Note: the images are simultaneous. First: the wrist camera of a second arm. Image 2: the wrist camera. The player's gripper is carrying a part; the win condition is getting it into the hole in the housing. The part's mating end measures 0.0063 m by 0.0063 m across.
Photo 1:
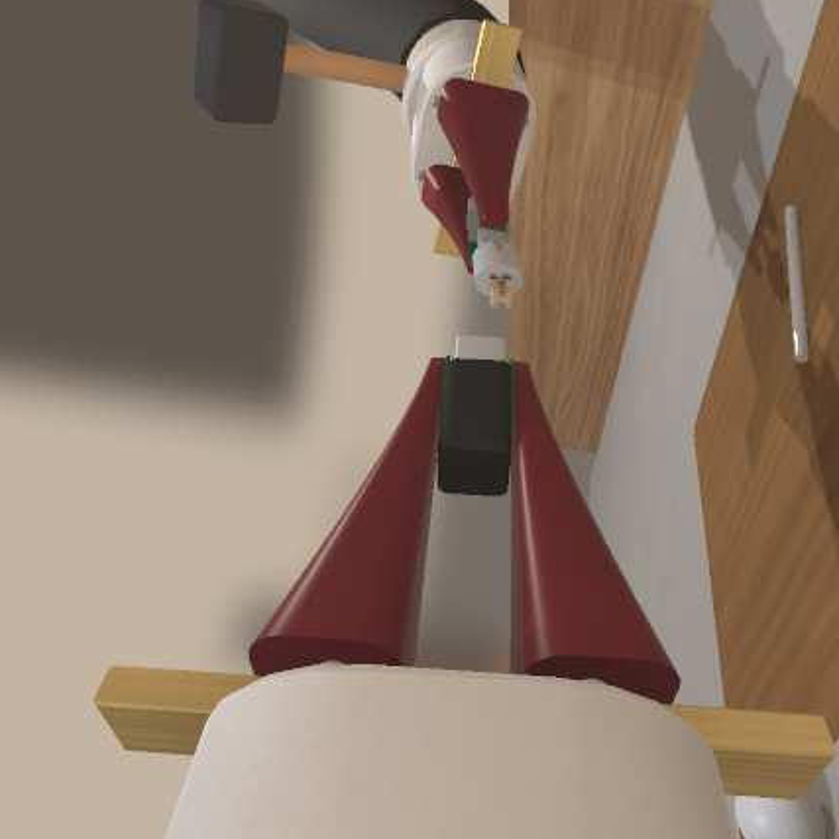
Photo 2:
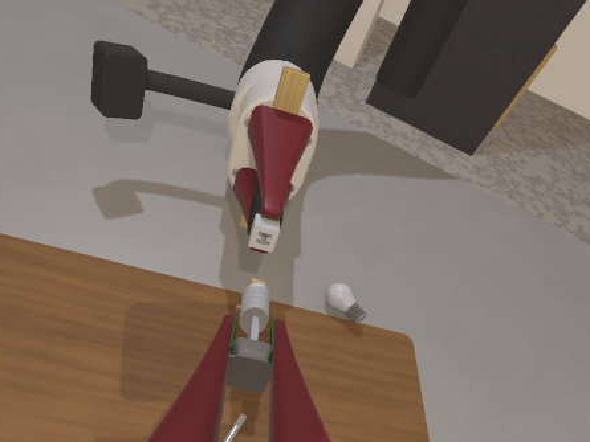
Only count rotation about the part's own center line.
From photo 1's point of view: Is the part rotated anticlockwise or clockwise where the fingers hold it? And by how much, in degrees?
11 deg anticlockwise
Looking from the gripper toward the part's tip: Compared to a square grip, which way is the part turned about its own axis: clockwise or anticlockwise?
Clockwise
